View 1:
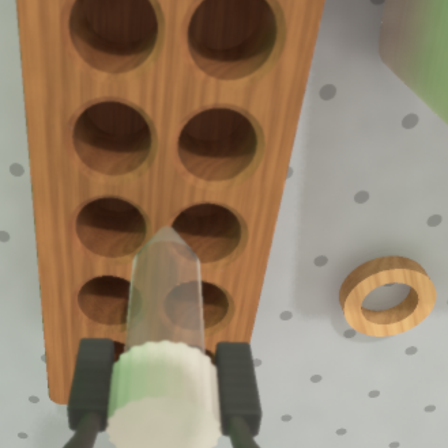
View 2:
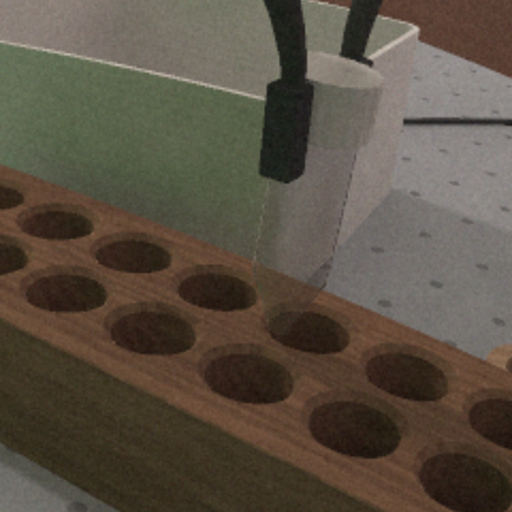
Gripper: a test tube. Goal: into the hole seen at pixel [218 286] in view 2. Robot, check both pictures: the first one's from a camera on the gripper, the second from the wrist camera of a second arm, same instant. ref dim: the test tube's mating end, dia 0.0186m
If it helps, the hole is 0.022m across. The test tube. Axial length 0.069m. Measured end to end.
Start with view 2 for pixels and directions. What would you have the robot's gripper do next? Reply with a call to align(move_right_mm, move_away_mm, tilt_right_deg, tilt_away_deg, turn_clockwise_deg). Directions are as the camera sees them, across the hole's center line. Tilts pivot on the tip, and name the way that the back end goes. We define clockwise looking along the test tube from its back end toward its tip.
align(-17.0, 23.2, -3, 1, 0)
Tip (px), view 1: [166, 232]
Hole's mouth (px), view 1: [217, 149]
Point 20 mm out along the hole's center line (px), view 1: [223, 183]
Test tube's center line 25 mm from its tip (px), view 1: [165, 287]
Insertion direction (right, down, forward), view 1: [0.04, -0.59, 0.80]
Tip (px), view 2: [277, 329]
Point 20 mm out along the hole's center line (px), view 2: [226, 221]
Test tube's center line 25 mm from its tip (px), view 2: [296, 243]
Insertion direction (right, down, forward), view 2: [-0.06, 0.77, 0.64]
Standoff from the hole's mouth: 3.1 mm
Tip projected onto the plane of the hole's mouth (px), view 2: [276, 339]
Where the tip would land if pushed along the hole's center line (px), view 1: [166, 226]
